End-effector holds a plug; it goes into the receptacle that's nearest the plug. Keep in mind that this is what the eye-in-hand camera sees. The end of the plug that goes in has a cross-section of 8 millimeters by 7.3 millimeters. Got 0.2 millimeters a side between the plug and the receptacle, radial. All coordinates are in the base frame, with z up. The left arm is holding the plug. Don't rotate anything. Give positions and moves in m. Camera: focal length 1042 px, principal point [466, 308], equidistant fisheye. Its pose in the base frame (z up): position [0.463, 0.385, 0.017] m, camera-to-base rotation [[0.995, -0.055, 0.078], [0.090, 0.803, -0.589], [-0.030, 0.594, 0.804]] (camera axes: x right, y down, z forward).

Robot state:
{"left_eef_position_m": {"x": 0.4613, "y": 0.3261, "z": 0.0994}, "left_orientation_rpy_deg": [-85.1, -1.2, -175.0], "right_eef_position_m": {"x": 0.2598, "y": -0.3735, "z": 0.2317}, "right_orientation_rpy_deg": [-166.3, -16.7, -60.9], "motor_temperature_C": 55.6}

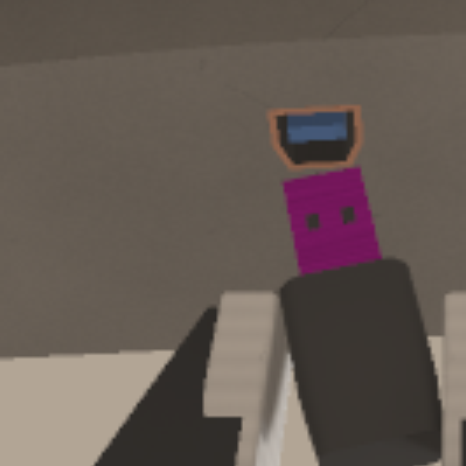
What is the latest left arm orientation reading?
[-85.1, -1.2, -175.0]
